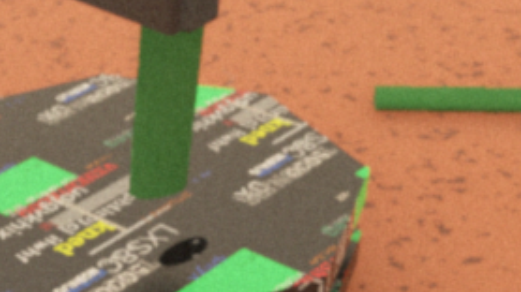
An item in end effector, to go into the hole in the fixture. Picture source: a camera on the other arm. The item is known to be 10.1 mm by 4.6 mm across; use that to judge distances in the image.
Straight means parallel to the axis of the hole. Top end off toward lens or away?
toward
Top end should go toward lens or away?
away
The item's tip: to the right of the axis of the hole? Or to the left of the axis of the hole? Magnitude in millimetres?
4.3 mm left
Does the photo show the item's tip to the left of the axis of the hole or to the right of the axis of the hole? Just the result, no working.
left
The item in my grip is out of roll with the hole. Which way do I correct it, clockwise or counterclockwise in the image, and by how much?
Counterclockwise, by 27°.
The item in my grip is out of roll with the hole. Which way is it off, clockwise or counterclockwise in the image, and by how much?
Clockwise, by 27°.
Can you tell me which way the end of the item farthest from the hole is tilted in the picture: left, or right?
Right
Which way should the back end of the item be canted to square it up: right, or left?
It should be canted left.
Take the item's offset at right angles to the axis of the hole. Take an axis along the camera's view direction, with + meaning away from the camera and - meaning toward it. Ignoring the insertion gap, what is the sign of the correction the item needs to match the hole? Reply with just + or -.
-
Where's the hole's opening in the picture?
(183, 251)
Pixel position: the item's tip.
(157, 188)
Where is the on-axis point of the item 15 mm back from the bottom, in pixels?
(164, 112)
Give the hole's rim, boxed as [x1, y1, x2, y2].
[158, 237, 208, 266]
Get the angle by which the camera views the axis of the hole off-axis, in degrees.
57
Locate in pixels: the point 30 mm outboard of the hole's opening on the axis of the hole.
(185, 84)
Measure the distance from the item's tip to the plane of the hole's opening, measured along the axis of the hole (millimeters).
10.0
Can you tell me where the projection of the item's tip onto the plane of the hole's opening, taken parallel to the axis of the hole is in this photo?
(158, 240)
